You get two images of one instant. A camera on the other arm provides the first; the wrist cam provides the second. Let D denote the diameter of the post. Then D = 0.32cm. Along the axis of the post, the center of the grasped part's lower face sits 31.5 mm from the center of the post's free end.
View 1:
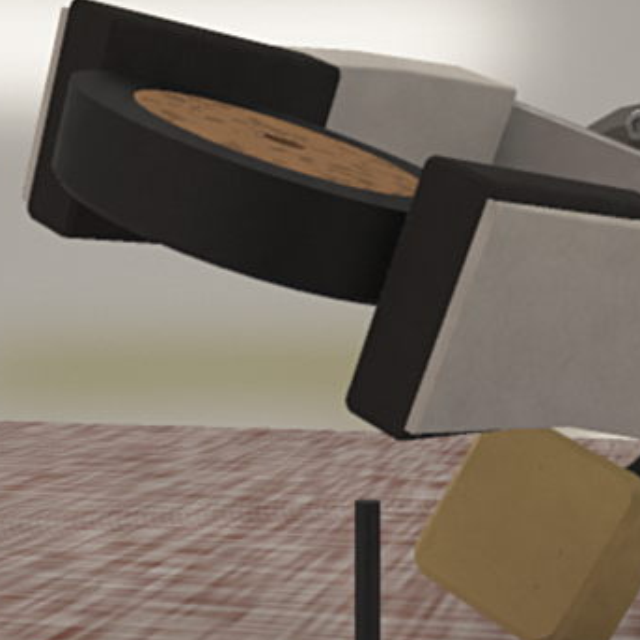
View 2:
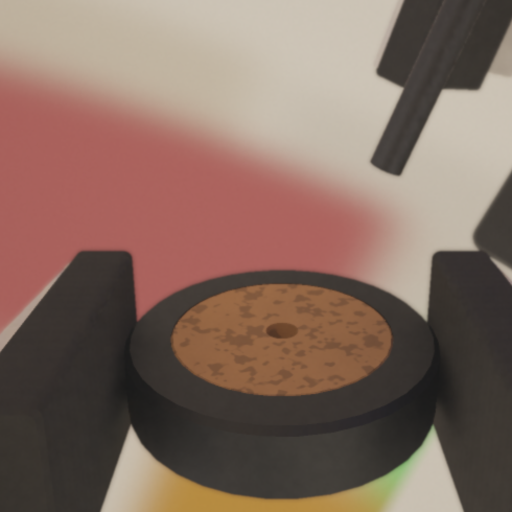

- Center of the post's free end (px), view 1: (367, 501)
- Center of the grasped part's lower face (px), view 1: (258, 229)
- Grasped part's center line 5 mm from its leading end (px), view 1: (272, 182)
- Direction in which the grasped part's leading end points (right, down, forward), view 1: [-0.30, 0.86, 0.41]
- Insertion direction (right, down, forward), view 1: [0.01, 0.97, 0.22]
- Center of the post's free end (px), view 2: (385, 168)
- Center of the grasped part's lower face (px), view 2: (282, 330)
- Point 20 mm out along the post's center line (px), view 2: (303, 341)
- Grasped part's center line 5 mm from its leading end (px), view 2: (282, 362)
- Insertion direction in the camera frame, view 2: [0.37, -0.87, -0.32]
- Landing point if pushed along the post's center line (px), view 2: (376, 123)
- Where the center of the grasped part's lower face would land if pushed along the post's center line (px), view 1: (263, 530)
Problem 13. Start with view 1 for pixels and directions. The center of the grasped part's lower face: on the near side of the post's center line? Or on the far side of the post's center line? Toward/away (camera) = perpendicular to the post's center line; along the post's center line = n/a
Near side
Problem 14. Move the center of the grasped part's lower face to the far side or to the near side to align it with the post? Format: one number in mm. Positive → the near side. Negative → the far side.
-17
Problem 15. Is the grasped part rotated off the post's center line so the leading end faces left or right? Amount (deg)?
18 degrees left
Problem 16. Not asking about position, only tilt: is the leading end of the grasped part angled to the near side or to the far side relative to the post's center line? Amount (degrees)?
13 degrees to the far side
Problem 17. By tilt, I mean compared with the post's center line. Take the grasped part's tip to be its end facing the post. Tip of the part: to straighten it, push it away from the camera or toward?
Toward
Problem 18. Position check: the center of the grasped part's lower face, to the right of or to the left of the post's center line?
Left
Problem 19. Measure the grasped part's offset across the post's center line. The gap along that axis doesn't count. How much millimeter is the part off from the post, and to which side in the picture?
12 mm to the left
